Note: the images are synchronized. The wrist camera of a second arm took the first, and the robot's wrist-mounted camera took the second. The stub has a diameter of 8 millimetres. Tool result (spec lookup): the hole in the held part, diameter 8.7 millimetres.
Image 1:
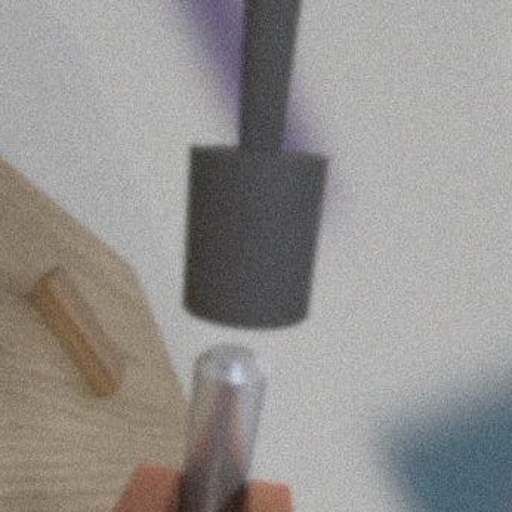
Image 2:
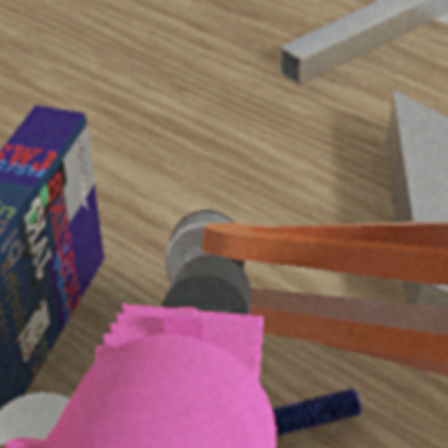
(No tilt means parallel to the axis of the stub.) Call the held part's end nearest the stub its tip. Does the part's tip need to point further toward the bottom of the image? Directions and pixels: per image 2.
Yes
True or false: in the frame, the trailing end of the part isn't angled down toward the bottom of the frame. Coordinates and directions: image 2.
False
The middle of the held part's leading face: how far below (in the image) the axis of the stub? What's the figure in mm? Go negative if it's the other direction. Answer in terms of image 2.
0
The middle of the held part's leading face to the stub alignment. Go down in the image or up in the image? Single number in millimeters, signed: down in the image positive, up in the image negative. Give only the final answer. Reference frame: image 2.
0
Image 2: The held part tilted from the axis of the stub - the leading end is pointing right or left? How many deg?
4 degrees right
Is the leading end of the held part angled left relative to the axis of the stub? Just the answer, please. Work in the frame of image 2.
No
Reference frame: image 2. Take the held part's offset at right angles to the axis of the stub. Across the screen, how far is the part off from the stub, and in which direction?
1 mm to the right
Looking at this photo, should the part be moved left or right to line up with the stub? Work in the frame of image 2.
It should be moved left.
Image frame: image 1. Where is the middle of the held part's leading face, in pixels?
(245, 310)
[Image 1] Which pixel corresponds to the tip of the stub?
(233, 353)
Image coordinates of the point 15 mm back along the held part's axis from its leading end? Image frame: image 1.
(259, 151)
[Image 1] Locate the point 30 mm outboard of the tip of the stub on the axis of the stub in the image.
(282, 30)
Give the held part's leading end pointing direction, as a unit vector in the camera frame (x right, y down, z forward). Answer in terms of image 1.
[-0.07, 0.90, 0.42]
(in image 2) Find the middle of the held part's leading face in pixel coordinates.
(211, 294)
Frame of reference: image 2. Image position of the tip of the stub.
(202, 290)
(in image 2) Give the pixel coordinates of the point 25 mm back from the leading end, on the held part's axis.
(198, 337)
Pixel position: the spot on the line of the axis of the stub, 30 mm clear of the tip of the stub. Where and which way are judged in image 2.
(199, 329)
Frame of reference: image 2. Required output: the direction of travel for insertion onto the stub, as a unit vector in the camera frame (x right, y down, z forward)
[0.09, -0.21, 0.97]
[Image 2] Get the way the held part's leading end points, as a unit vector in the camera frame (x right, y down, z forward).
[0.15, -0.27, 0.95]
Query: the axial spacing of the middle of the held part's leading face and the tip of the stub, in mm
5
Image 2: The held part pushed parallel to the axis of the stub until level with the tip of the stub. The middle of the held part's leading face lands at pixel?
(211, 288)
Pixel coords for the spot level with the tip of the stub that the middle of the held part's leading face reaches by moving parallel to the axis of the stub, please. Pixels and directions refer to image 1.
(237, 359)
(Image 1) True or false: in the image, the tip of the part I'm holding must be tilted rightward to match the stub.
False
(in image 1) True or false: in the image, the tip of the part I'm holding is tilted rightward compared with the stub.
True
